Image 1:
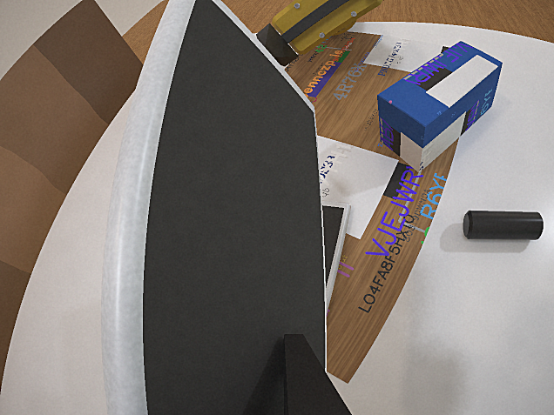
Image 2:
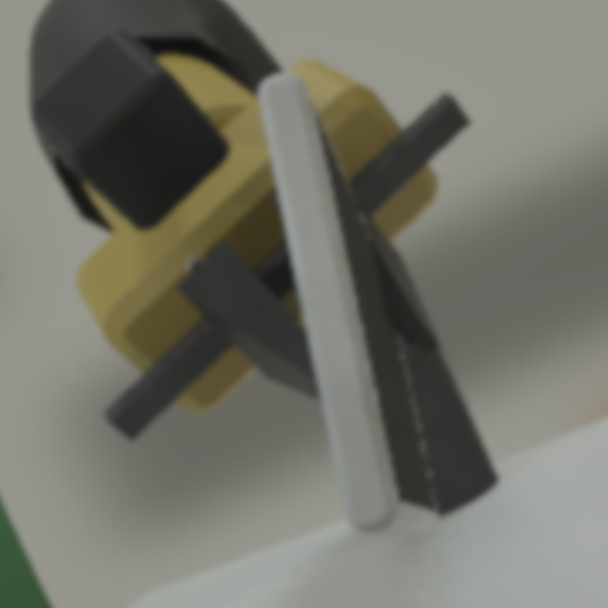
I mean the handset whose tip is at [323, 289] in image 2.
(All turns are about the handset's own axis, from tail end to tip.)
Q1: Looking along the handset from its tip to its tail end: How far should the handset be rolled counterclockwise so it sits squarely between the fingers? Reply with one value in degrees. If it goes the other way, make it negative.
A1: 31

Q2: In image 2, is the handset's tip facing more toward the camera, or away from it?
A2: Toward

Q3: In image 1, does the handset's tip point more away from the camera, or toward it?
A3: Away
